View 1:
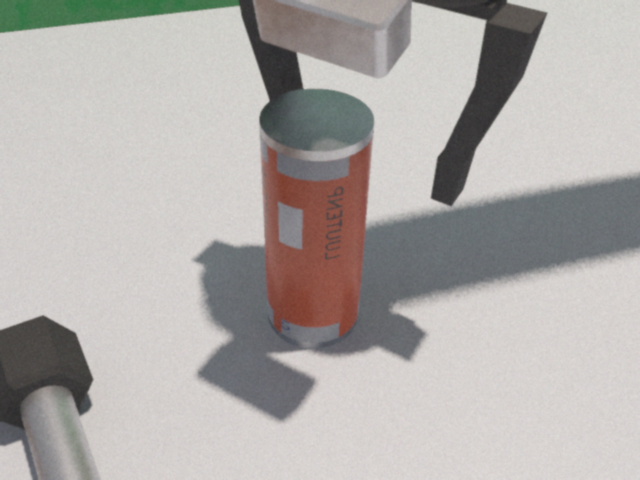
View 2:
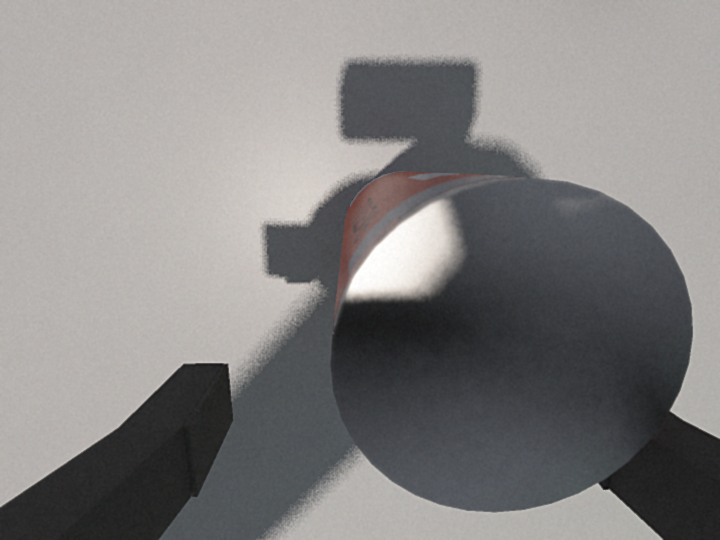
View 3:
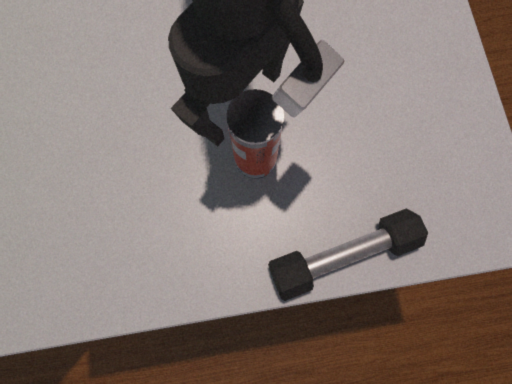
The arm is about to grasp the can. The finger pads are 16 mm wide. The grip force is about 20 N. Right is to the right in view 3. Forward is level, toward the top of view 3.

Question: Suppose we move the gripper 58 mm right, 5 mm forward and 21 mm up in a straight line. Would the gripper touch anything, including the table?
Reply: Yes
